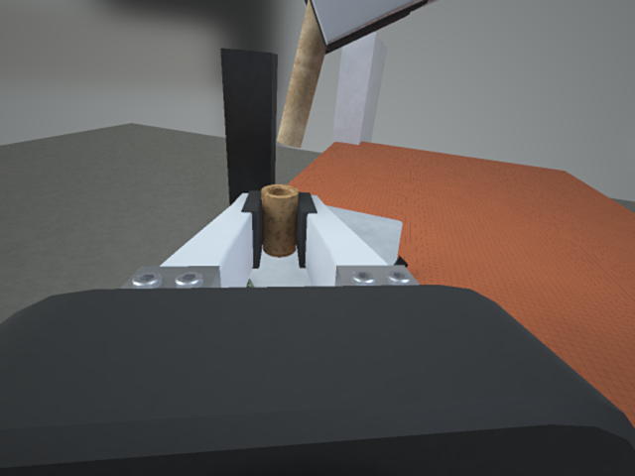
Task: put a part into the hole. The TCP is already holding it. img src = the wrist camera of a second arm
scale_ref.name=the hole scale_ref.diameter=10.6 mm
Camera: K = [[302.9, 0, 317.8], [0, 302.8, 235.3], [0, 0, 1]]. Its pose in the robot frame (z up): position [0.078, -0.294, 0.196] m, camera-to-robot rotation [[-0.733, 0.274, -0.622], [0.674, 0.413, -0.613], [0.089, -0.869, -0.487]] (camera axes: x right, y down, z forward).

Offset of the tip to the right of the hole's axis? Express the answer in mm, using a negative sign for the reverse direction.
3.5
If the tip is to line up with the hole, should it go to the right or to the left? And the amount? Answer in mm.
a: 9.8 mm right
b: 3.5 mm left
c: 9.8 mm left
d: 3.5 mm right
b
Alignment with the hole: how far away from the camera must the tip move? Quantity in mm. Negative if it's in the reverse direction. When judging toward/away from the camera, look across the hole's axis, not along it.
8.7
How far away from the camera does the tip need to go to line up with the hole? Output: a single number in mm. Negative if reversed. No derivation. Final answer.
8.7
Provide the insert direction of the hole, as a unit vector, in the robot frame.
[-0.02, 0.01, -1.00]
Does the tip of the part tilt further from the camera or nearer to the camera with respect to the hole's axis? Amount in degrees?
Nearer, 2°
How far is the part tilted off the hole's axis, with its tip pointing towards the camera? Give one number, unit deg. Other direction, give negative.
2
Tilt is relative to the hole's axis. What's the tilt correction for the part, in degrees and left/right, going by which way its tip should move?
12° right
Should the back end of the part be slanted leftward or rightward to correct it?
It should be slanted leftward.
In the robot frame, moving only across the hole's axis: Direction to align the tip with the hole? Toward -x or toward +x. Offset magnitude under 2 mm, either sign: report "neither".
-x
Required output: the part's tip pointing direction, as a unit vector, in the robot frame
[0.18, -0.09, -0.98]
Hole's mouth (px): [280, 190]
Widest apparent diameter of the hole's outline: 23 px
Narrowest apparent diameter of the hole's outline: 8 px
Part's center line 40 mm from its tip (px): [316, 27]
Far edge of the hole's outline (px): [280, 186]
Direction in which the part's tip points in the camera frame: [-0.28, 0.86, 0.42]
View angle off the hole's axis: 69°
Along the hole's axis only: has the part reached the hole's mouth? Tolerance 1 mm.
No
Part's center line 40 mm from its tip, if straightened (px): [291, 21]
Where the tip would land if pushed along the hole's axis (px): [287, 198]
